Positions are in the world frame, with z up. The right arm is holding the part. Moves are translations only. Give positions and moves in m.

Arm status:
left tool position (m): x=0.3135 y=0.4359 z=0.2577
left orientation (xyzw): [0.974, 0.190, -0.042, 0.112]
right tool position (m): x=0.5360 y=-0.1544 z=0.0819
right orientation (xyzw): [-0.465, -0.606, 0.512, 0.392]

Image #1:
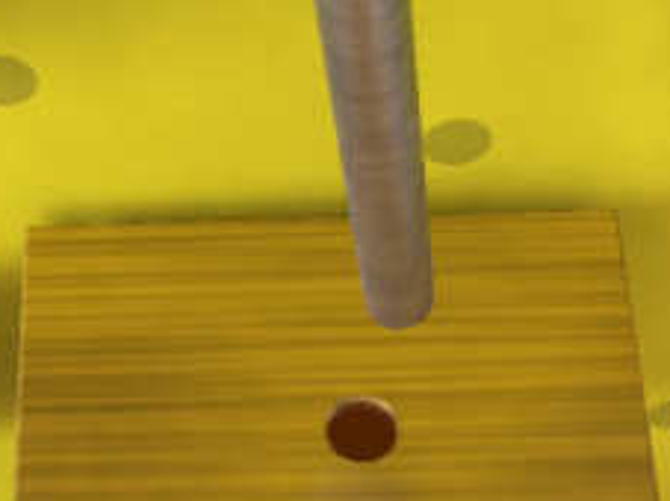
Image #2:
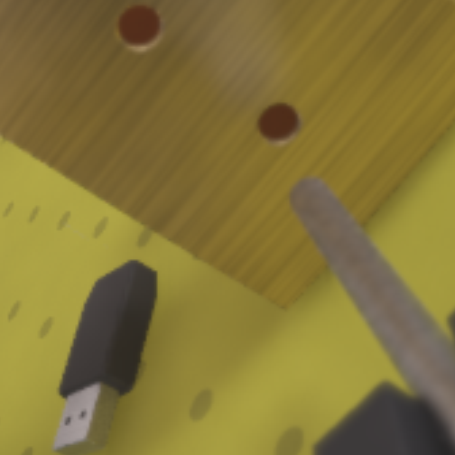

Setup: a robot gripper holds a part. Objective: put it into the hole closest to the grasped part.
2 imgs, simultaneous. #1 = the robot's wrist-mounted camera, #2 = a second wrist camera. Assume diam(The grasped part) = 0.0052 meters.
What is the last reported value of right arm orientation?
[-0.465, -0.606, 0.512, 0.392]
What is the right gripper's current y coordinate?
-0.1544 m
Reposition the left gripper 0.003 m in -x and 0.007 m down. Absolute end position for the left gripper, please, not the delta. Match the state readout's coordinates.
x=0.3105 y=0.4359 z=0.2507
